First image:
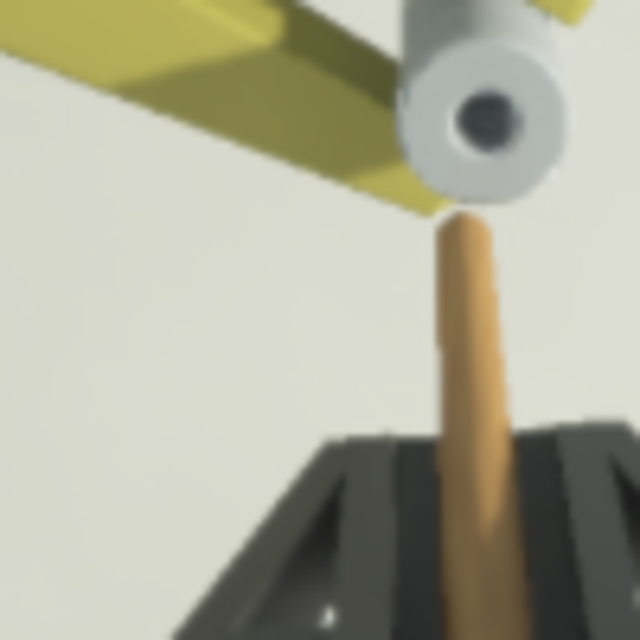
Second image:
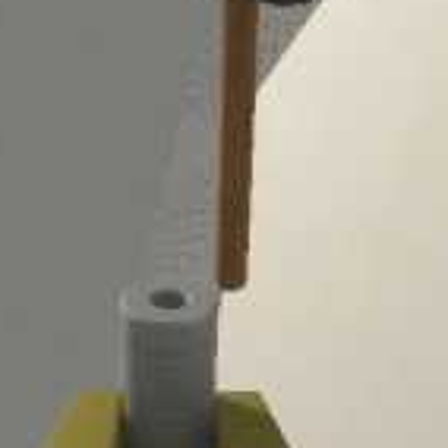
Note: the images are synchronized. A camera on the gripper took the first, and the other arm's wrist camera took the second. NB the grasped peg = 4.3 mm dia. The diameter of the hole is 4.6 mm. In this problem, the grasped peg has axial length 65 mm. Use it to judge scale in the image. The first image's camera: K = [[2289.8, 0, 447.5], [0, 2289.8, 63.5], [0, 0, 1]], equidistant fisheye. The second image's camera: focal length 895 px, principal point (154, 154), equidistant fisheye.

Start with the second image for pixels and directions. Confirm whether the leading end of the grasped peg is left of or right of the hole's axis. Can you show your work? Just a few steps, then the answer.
Leading end at (230, 285), hole at (169, 298)
Gap along the axis ≈ 0.2 mm
Pushed straight in, it lands at (230, 286)
Its miss has a component of 60.4 px right
Scale that way ≈ 7.65 px/mm
Offset = 60.4 / 7.65 = 7.9 mm
So: right
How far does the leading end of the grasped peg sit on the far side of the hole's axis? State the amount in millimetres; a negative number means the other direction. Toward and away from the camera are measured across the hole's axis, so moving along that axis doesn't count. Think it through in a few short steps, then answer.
The second image: leading end at (230, 285), hole at (169, 298)
The first image: leading end at (462, 237), hole at (485, 124)
Let g be the gap along the axis, d the offset away from the second image's camera, and s the offset to the right in the second image
s ≈ 7.9 mm
In the second image it looks 1.8 mm out along the axis: 0.87 g + 0.5 d - 0.02 s = 1.8
In the first image it looks -2.5 mm across the axis (right is positive): 0.75 d - 0.67 s = -2.5
Solving: g = 0.1 mm, d = 3.7 mm
So: 3.7
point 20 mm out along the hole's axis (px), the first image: (494, 209)
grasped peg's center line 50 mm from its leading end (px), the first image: (482, 539)
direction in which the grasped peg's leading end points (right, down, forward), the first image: [-0.01, -0.25, 0.97]
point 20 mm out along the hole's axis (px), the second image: (171, 153)
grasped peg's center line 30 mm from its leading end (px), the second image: (238, 65)
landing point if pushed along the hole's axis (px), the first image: (462, 236)
